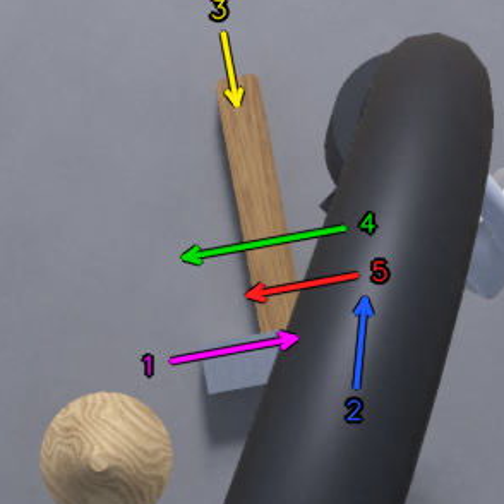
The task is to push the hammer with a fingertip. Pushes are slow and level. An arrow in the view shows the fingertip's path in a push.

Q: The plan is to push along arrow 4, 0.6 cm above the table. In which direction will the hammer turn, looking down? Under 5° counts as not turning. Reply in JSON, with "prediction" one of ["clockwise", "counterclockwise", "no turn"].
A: {"prediction": "counterclockwise"}
